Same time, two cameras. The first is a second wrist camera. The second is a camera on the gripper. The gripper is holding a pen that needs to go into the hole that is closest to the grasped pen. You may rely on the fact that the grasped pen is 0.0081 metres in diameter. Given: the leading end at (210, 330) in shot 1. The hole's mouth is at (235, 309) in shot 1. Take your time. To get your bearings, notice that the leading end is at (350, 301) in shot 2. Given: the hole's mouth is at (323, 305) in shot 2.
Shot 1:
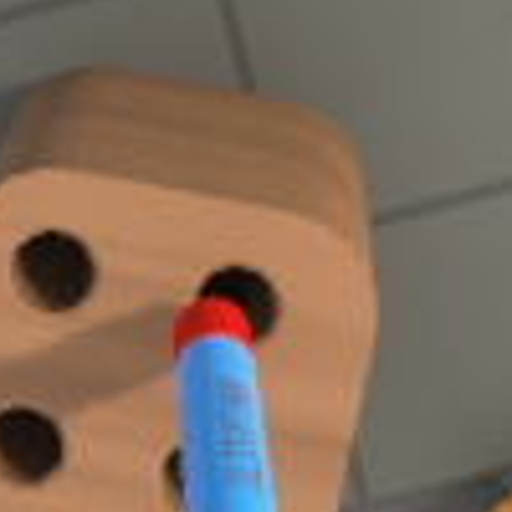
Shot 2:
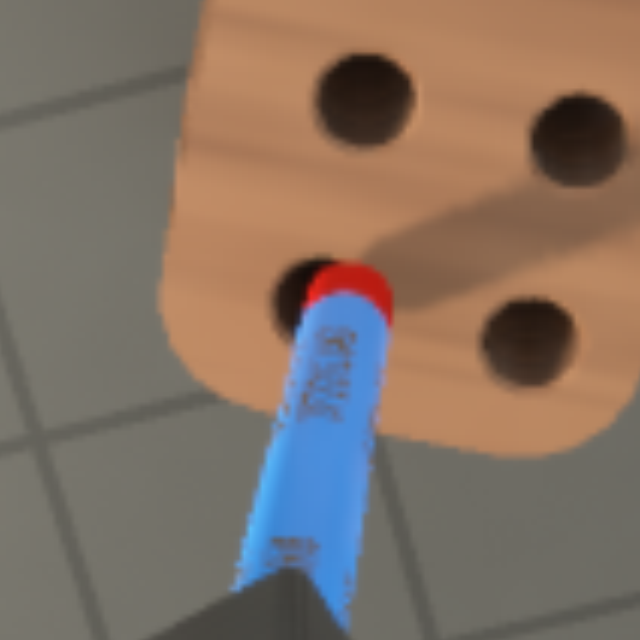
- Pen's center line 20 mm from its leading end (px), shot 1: (217, 398)
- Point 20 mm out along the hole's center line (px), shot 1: (230, 360)
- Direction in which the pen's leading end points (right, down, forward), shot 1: [-0.05, -0.41, 0.91]
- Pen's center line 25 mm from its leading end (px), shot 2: (336, 375)
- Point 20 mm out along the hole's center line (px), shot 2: (324, 380)
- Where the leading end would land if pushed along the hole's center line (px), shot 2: (350, 290)
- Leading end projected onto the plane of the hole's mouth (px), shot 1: (211, 322)
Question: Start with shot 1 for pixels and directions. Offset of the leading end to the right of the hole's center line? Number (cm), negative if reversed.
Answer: -0.24
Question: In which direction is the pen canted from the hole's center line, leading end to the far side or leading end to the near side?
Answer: Near side
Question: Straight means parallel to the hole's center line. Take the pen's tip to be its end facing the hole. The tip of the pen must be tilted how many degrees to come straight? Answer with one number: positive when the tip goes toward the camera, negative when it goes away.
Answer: -4°
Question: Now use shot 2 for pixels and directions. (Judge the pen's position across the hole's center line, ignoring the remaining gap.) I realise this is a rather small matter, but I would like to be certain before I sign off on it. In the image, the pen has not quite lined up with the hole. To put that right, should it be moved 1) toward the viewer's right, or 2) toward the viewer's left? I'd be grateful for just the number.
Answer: 2
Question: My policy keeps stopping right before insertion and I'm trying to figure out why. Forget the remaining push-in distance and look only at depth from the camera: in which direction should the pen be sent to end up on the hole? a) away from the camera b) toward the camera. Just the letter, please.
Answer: a
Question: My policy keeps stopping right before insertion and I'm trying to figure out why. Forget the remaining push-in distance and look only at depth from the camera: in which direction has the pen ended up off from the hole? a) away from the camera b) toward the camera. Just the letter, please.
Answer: b
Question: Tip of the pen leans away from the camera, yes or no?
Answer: Yes
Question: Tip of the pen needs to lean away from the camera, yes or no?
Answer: No
